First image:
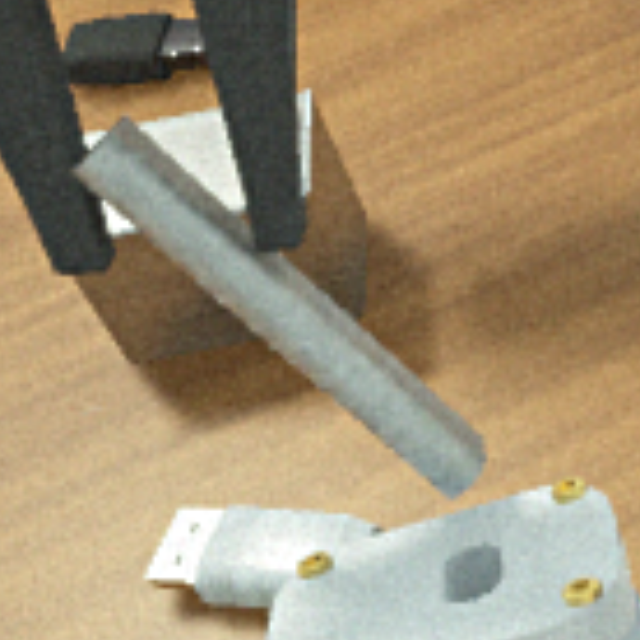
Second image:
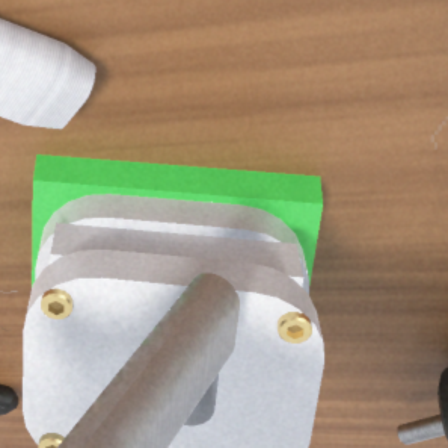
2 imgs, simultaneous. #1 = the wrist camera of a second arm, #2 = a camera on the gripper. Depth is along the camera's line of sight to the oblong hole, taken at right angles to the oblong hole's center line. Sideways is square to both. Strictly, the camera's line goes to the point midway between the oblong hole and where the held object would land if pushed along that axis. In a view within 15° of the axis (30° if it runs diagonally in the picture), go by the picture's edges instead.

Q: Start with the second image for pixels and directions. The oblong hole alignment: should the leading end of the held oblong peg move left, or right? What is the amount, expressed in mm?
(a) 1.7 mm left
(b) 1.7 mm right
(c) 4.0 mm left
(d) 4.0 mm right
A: c

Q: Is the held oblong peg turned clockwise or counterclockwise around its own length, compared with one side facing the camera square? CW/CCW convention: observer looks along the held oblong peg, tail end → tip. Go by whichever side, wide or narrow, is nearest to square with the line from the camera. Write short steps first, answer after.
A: Across its tip, its midline runs from x=189, y=305 to x=237, y=326
Square to the camera, that would run from x=191, y=299 to x=234, y=333
So it's rolled about 22° counterclockwise
Final answer: Counterclockwise

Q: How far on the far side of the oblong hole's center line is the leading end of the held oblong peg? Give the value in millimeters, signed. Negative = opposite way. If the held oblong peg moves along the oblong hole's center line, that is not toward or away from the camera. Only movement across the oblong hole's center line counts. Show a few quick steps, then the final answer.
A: The second image: tip at x=212, y=316, oblong hole at x=191, y=390
The first image: tip at x=466, y=467, oblong hole at x=472, y=573
Let g be the gap along the axis, d the offset away from the second image's camera, and s the offset to the right in the second image
s ≈ 4.0 mm
In the second image it looks -10.4 mm out along the axis: 0.7 g + 0.71 d - 0.01 s = -10.4
In the first image it looks 14.5 mm out along the axis: 0.9 g - 0.43 d - 0.01 s = 14.5
Solving: g = 6.2 mm, d = -20.7 mm
Final answer: -20.7

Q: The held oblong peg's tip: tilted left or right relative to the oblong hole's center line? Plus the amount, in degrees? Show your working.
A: Tip at x=212, y=316
20 mm back along its center line: x=150, y=400
If it were straight, that would be at x=220, y=420
The difference has a component of 69.3 px left
At about 7.71 px/mm, that's 69.3 / 7.71 = 9.0 mm
Its tail end leans asin(9.0 / 20) = 27° that way, so its tip points right
Final answer: 27° right
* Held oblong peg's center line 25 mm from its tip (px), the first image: x=332, y=349
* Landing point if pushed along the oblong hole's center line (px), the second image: x=210, y=288
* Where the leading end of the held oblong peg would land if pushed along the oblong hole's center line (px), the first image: x=480, y=505
